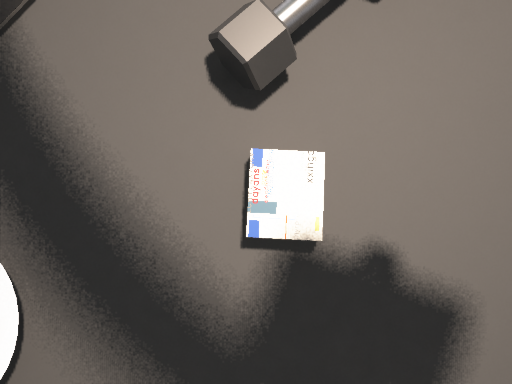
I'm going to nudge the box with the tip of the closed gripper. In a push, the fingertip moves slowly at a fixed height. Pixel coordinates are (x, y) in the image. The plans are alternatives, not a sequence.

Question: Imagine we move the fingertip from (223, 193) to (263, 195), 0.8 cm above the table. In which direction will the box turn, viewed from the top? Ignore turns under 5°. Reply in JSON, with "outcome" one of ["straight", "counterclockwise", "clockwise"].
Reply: {"outcome": "straight"}

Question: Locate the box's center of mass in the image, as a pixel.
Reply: (284, 195)

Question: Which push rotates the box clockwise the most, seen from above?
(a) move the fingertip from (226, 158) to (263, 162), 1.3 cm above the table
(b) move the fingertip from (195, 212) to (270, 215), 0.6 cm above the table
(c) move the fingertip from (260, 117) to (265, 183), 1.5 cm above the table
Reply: (a)
